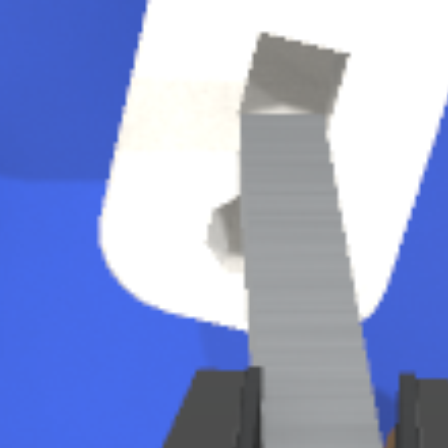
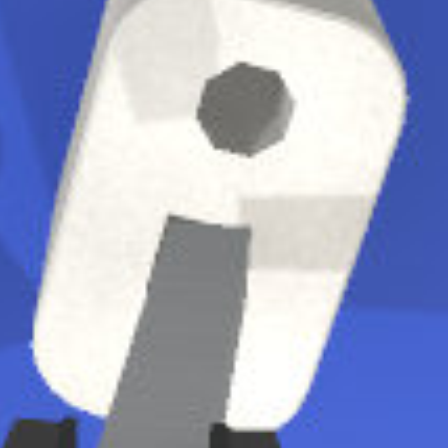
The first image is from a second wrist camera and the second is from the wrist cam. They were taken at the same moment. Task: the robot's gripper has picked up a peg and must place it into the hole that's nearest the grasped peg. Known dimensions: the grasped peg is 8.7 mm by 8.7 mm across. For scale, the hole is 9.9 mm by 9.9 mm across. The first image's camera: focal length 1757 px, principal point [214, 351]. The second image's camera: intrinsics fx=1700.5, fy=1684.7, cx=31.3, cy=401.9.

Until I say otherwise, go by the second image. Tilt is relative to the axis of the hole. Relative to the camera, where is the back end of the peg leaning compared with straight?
Toward the camera
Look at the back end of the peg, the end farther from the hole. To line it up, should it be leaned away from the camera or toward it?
Away
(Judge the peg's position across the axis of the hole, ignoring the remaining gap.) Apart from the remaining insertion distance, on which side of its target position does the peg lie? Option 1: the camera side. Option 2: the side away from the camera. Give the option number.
1
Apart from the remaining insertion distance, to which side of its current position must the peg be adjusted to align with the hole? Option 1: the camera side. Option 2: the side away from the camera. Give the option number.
2
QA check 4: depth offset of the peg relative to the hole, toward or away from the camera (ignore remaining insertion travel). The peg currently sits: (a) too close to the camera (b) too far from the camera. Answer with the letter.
a
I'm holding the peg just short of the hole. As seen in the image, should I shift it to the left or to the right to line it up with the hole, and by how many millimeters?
To the left, 1.1 mm
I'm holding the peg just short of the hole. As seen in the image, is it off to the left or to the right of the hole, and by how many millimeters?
To the right, 1.1 mm
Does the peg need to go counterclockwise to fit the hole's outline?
No
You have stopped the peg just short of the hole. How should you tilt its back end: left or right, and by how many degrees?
Right, 6°
